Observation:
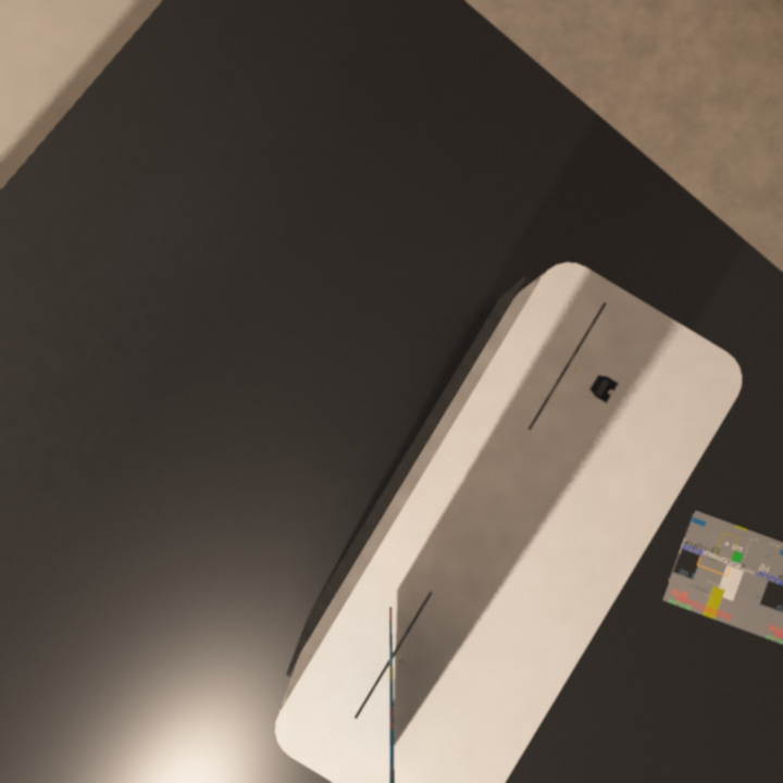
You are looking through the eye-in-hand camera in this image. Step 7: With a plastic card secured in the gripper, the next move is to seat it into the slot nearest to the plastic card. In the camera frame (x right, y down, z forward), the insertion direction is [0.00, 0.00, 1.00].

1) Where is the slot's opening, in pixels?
(393, 655)
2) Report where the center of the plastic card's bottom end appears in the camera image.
(390, 679)
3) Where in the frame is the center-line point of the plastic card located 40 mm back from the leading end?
(391, 764)
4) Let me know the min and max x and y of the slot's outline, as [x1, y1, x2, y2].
[355, 593, 431, 716]
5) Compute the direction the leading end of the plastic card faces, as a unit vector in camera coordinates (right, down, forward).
[-0.01, -0.04, 1.00]
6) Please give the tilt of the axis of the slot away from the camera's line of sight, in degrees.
27 deg
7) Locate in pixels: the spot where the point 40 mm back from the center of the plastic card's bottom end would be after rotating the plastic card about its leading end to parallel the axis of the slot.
(390, 758)
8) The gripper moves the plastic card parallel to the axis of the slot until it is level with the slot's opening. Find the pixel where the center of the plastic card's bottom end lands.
(390, 676)
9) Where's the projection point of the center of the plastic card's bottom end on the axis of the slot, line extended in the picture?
(393, 657)
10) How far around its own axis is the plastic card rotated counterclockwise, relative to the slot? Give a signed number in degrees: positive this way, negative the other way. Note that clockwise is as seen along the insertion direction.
31
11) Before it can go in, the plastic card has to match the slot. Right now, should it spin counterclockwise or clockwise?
clockwise
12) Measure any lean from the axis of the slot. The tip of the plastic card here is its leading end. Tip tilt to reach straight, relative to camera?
2° away from the camera.
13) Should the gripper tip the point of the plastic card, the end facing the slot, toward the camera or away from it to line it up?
Away from it
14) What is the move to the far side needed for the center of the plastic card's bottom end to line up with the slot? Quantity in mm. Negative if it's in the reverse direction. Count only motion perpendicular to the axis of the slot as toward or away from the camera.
-8
